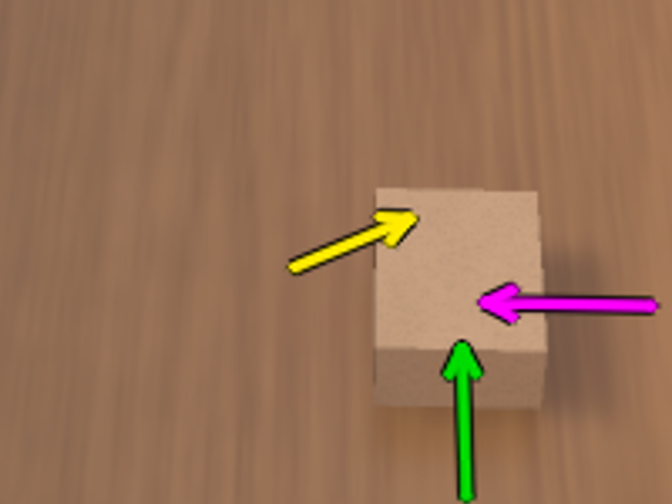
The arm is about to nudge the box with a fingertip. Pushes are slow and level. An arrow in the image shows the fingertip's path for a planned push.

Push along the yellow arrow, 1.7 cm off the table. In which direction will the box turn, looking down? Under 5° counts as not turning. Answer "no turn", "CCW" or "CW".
CW

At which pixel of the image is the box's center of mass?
(456, 296)

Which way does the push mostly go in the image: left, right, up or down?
right

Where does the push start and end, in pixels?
From (294, 267) to (409, 218)
